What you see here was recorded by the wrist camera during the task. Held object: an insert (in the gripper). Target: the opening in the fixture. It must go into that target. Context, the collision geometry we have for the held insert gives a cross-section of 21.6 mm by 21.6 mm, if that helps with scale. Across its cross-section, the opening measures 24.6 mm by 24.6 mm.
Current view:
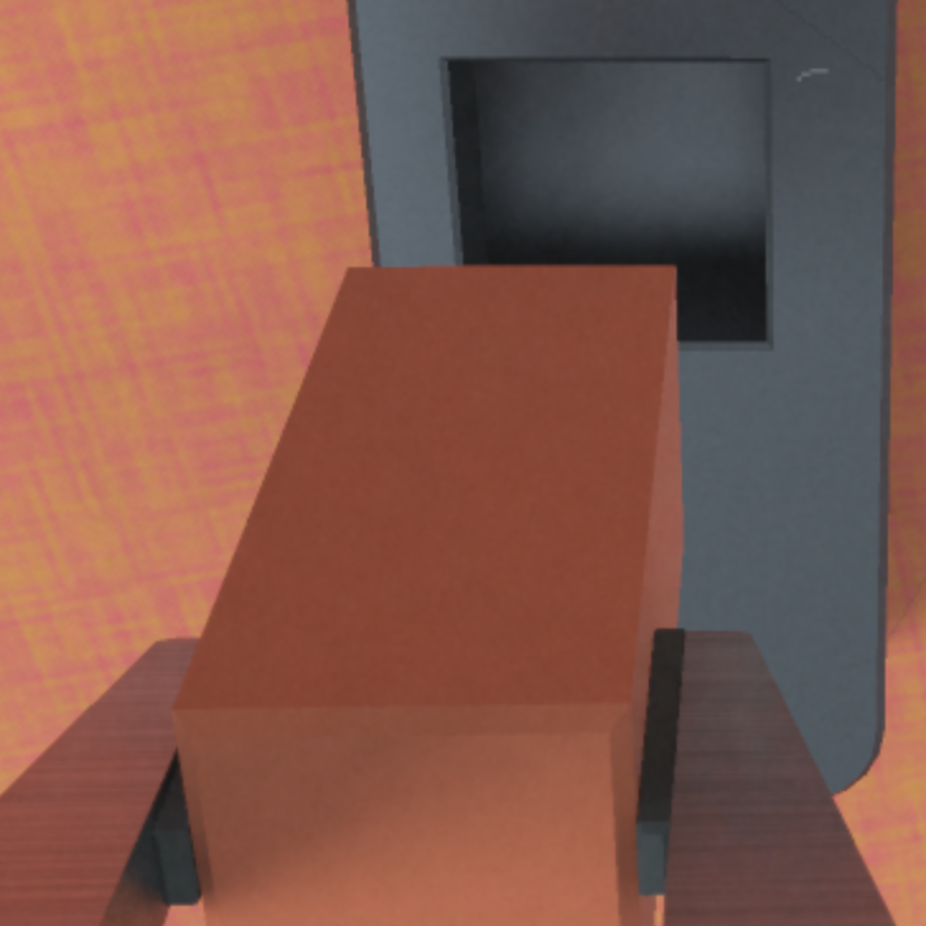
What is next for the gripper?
Move the insert 4 mm to the right and 3 mm toward the viewer. Then push it straight in.
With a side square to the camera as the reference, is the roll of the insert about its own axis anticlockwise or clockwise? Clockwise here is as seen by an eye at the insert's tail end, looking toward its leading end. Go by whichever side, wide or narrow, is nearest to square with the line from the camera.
anticlockwise
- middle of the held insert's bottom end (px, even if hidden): [523, 400]
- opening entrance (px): [612, 209]
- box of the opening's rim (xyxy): [446, 64, 766, 346]
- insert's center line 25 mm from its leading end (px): [480, 603]
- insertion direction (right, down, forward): [-0.06, -0.46, 0.89]
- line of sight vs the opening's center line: 23.9°
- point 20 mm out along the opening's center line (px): [593, 319]
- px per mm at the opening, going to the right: 12.6
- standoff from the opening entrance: 29 mm
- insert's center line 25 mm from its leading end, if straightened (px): [480, 600]
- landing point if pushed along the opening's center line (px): [560, 228]
